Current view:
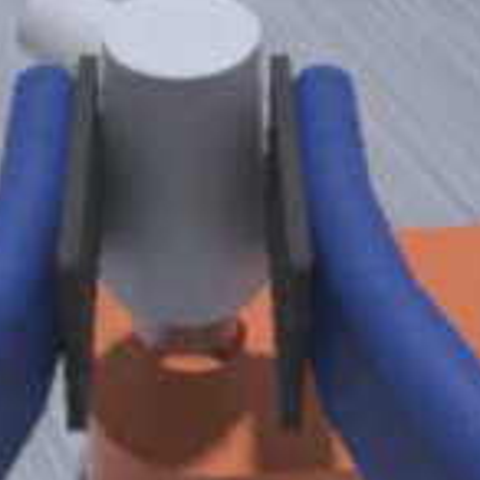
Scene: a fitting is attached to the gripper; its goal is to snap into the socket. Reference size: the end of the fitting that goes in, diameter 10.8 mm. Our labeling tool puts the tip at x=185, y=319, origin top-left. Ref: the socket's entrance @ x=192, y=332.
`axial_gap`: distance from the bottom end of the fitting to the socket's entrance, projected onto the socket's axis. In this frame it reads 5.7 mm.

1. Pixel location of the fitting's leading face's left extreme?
x=133, y=319

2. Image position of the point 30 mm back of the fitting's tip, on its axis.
x=181, y=72

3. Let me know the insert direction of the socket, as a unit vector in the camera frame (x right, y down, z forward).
[0.00, 0.79, 0.61]

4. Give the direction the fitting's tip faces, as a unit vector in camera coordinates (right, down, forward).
[0.01, 0.76, 0.64]

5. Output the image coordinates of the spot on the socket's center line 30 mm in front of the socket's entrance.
x=195, y=91

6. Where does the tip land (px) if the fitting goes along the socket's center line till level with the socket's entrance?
x=185, y=360

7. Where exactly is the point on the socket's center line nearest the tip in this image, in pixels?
x=193, y=291

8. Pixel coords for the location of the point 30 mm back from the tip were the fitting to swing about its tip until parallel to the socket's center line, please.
x=187, y=63

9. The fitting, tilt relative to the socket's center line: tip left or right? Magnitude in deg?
right, 1°

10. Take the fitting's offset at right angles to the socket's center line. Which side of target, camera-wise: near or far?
Near.

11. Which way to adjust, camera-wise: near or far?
Far.

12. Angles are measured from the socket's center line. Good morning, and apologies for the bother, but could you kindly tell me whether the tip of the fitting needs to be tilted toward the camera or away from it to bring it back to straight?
Toward

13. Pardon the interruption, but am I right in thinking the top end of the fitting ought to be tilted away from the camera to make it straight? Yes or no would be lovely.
Yes
